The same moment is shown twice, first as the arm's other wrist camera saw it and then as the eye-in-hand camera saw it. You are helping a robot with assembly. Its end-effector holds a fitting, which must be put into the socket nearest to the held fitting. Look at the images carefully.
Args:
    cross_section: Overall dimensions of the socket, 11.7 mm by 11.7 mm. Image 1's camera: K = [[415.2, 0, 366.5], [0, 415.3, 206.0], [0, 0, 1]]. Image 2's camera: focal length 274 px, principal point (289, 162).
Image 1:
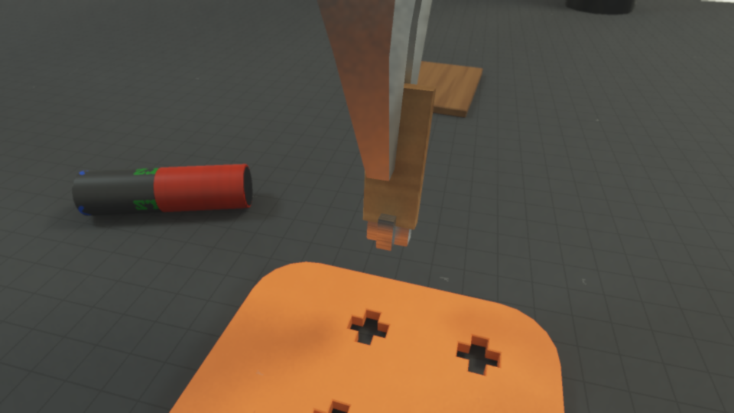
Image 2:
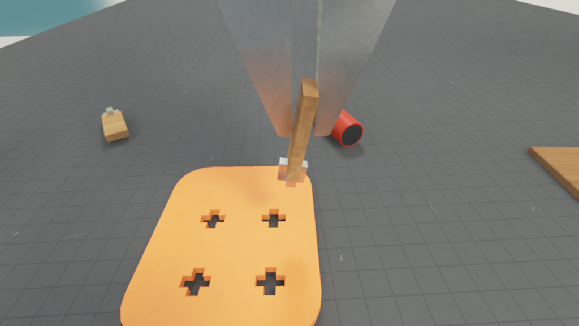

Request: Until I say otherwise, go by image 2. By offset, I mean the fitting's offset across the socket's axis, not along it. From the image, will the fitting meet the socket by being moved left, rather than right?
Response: Yes
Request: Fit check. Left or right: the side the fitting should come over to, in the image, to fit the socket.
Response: Left
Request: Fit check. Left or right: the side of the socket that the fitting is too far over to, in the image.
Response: Right
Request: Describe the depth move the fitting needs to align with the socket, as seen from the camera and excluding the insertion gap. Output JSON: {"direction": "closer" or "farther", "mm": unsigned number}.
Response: {"direction": "farther", "mm": 3.5}
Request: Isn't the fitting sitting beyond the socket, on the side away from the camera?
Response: No
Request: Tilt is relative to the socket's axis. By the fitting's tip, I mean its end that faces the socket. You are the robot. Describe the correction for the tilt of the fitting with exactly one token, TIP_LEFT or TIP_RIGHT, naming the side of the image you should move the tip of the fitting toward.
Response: TIP_RIGHT
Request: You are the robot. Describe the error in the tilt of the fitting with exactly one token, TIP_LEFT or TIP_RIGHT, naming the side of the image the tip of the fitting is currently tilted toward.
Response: TIP_LEFT
